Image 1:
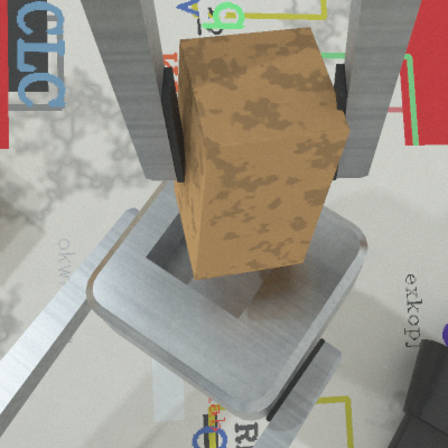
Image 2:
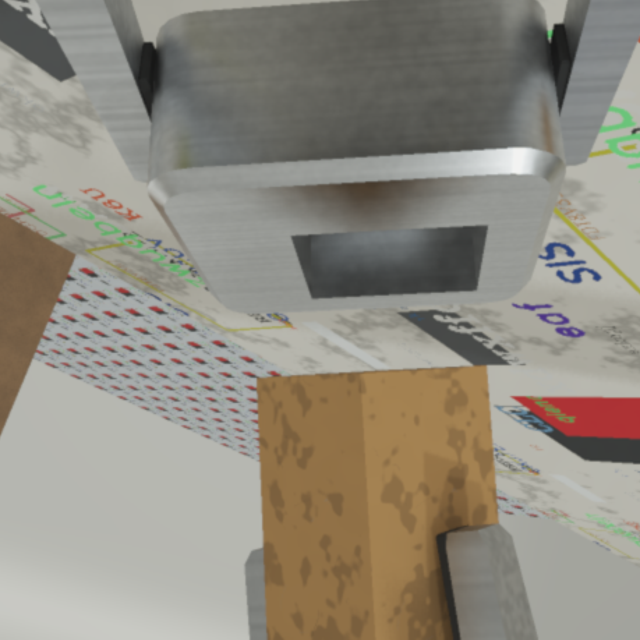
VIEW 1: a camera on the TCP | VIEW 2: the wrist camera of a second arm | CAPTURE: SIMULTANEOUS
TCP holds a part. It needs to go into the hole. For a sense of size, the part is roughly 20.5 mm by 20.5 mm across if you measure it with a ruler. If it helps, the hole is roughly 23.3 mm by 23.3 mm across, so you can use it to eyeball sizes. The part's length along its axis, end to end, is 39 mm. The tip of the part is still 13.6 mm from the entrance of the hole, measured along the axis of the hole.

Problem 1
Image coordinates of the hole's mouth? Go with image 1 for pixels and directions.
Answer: [223, 242]
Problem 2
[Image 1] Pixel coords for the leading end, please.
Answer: [237, 225]
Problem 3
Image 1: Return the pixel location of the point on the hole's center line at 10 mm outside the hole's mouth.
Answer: [220, 226]
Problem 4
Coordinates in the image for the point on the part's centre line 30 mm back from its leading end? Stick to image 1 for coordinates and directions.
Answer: [255, 124]
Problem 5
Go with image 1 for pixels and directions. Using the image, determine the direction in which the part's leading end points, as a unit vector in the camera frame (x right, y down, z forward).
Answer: [-0.10, 0.51, 0.85]
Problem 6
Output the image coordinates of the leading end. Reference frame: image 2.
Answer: [370, 371]
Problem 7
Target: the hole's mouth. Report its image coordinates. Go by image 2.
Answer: [391, 265]
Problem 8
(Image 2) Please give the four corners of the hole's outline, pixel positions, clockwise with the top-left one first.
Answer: [290, 235], [488, 224], [476, 290], [311, 299]
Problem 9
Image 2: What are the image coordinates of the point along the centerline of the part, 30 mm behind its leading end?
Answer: [384, 622]
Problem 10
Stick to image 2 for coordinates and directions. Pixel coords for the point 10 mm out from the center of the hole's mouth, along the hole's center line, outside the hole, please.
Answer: [395, 340]
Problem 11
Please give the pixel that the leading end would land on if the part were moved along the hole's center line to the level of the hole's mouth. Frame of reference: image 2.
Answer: [366, 269]
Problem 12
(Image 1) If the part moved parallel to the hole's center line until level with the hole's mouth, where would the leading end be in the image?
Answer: [239, 246]
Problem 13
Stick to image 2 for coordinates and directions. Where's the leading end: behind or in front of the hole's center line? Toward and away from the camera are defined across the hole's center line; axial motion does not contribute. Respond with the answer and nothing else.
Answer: behind
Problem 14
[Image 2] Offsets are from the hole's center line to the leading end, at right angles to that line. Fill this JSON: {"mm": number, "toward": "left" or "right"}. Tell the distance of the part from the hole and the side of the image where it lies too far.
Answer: {"mm": 3.3, "toward": "left"}
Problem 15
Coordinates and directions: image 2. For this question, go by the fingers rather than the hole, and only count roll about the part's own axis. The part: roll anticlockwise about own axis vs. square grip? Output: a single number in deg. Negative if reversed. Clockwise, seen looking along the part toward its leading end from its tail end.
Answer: 14
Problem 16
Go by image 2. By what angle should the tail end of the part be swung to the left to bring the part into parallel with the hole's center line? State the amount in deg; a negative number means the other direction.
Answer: 1
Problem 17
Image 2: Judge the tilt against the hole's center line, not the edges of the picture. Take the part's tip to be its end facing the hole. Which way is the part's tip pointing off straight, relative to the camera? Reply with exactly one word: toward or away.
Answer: toward
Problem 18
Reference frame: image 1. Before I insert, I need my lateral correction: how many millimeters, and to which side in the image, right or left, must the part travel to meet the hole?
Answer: 3.2 mm, left
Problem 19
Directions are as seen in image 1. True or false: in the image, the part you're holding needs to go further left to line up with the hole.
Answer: True
